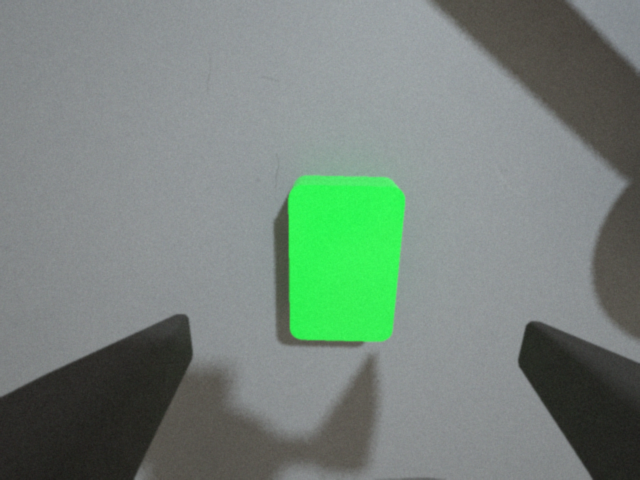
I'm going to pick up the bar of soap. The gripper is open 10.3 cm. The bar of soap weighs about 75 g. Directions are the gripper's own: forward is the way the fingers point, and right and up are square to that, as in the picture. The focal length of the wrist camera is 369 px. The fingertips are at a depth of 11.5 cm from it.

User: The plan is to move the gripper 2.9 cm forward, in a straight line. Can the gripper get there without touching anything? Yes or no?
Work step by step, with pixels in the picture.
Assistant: Path of the gripper's tip: [355, 339] to [349, 294]
Height above the table: 8.4 cm to 5.4 cm
Nothing is in the way.
Answer: Yes
